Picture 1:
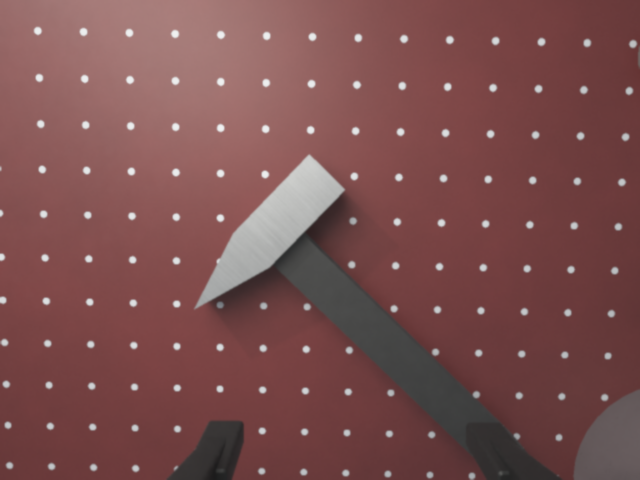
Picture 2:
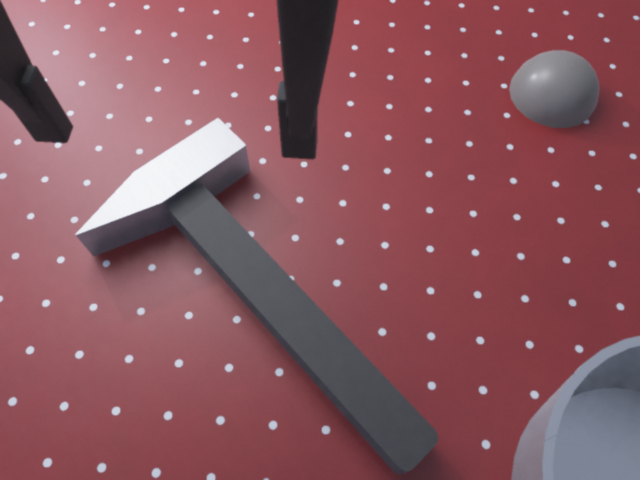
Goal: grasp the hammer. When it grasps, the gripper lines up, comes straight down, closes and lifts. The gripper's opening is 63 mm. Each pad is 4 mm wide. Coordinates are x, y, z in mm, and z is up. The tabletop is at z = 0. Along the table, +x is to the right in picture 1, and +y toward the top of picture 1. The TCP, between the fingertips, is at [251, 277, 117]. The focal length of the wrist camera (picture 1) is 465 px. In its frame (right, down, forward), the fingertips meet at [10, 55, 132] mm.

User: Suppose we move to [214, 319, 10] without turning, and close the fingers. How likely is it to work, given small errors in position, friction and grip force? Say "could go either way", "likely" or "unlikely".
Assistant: could go either way

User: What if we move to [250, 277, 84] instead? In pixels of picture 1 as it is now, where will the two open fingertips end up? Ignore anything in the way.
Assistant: [257, 385] and [435, 386]

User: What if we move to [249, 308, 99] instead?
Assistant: [247, 307] and [445, 309]
